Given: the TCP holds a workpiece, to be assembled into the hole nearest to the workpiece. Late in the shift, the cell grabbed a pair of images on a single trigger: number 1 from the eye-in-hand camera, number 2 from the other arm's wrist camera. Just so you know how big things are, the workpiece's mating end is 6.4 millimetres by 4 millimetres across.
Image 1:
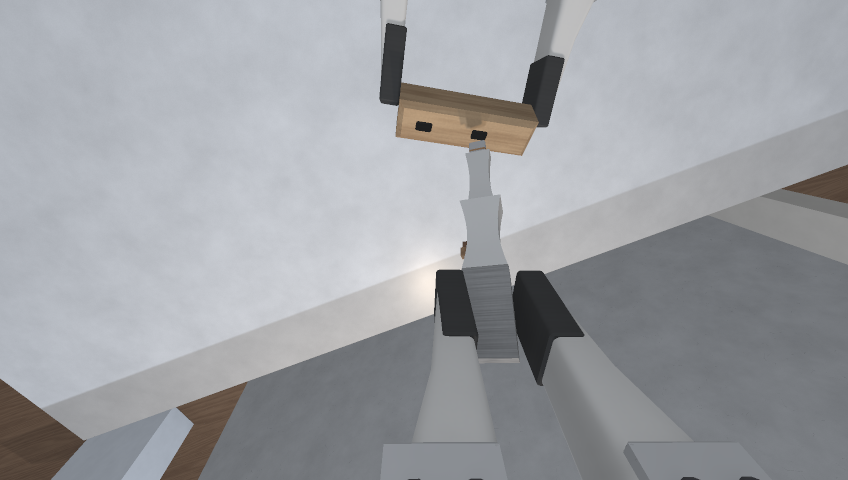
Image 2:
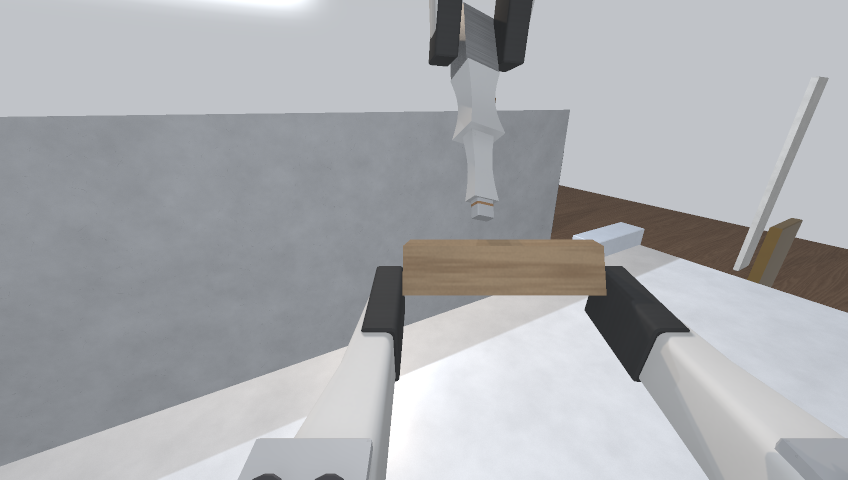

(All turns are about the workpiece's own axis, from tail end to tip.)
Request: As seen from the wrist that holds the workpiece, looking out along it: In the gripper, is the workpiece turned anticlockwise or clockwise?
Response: Anticlockwise
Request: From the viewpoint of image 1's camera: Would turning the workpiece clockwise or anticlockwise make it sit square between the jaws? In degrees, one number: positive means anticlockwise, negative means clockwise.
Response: -19.1
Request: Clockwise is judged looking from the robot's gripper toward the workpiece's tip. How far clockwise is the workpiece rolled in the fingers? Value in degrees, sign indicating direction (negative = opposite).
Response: -19.1
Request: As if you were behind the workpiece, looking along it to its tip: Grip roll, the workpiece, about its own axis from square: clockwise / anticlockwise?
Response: Anticlockwise
